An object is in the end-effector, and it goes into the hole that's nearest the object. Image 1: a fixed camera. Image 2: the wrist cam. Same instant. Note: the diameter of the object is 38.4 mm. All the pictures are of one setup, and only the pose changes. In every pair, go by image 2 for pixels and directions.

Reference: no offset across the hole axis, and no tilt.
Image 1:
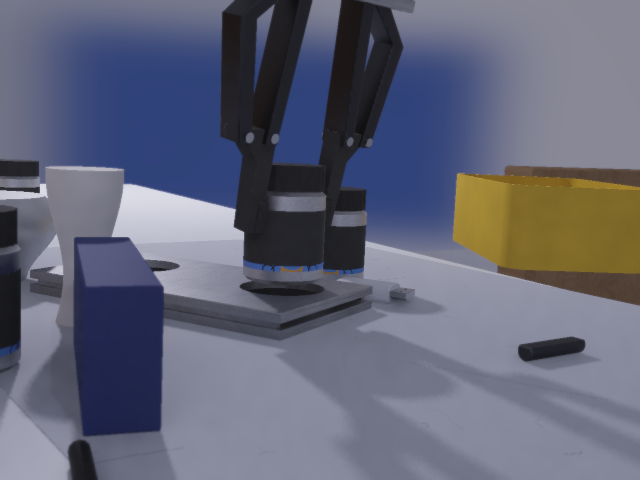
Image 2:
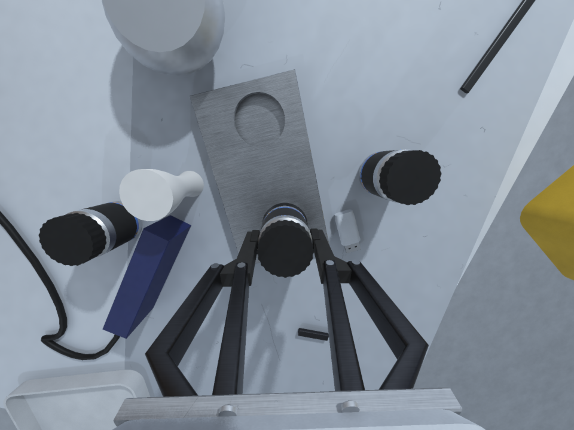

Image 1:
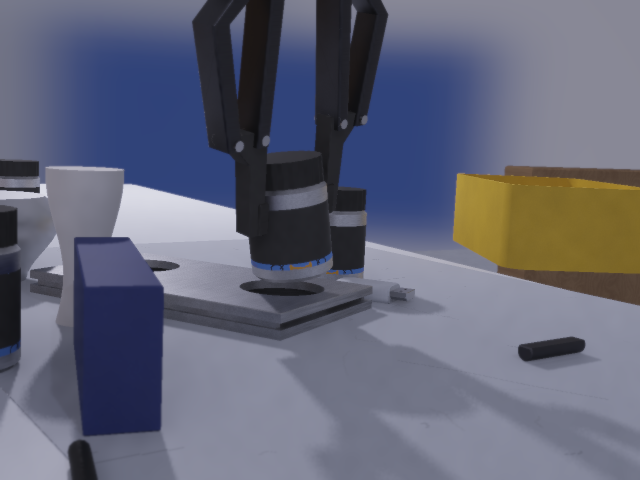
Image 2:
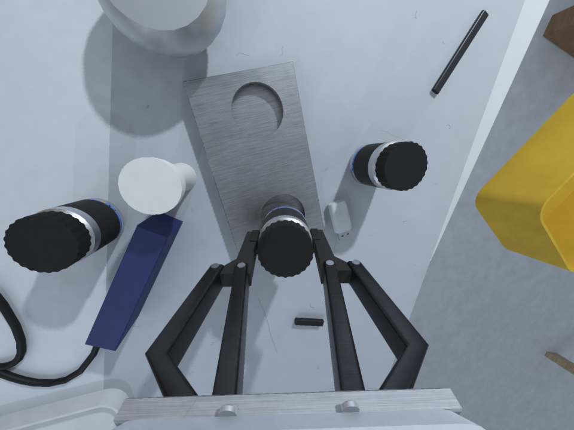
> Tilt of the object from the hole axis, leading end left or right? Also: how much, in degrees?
10° right

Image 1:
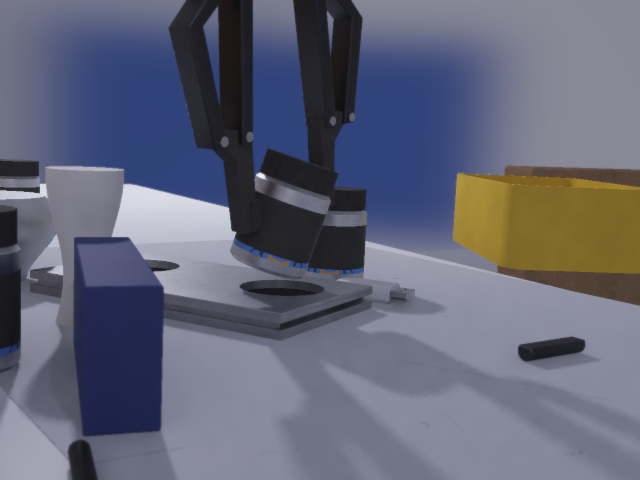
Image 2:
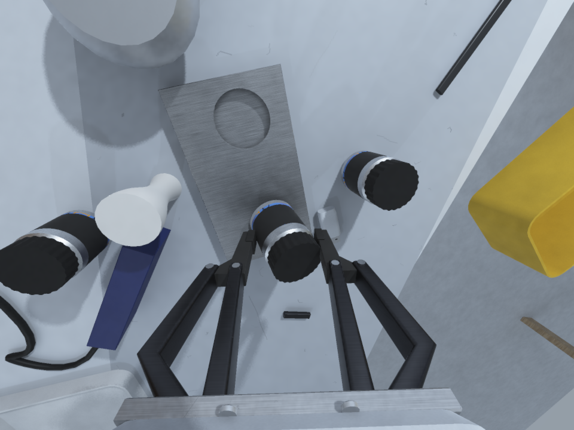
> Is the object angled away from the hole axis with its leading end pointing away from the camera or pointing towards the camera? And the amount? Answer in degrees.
14° towards
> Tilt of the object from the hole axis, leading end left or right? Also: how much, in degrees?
9° left
